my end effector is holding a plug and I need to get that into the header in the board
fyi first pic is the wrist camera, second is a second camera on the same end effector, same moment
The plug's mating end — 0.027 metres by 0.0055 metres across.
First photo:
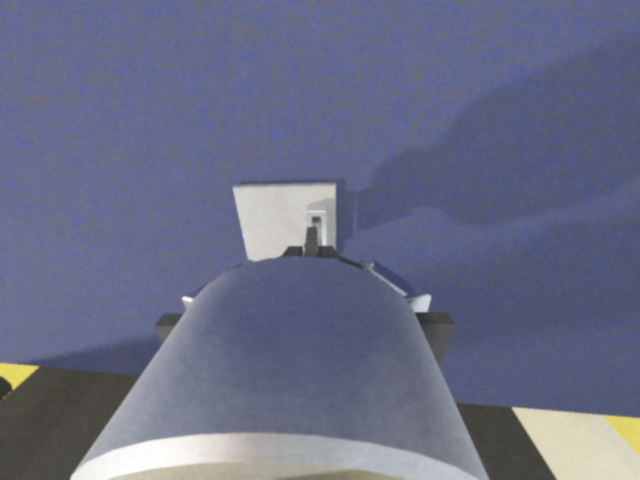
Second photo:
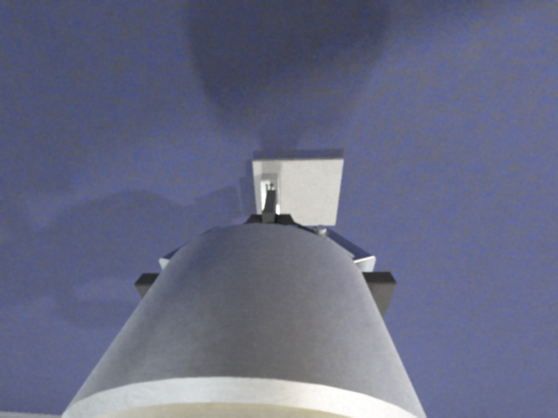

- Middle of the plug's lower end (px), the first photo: (312, 248)
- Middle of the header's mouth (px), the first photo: (317, 236)
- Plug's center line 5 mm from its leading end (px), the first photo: (312, 252)
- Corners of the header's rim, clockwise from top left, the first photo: (311, 216), (321, 216), (322, 255), (313, 255)
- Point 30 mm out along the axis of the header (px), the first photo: (315, 264)
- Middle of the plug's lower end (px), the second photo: (272, 207)
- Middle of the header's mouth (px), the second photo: (270, 201)
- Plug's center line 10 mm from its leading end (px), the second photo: (271, 216)
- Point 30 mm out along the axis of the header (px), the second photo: (267, 225)
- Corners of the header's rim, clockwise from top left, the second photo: (265, 183), (273, 183), (275, 218), (267, 218)
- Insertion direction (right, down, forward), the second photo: [0.02, -0.49, 0.87]
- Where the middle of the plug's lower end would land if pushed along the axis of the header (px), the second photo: (273, 199)
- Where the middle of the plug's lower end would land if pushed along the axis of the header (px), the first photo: (313, 238)

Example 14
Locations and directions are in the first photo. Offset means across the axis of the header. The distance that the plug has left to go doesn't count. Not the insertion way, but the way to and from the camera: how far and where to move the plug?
2 mm closer to the camera

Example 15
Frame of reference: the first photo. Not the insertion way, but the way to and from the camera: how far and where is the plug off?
2 mm too far from the camera

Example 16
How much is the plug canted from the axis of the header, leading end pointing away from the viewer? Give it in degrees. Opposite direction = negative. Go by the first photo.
+5
